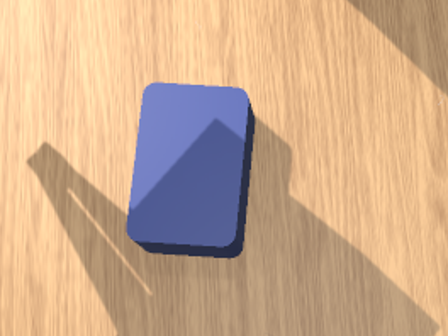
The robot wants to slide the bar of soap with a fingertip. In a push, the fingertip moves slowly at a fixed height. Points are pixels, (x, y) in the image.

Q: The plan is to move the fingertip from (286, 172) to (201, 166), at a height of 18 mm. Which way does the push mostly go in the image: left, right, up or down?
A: left

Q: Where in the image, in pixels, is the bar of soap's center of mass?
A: (193, 171)

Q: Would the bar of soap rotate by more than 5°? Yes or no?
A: No
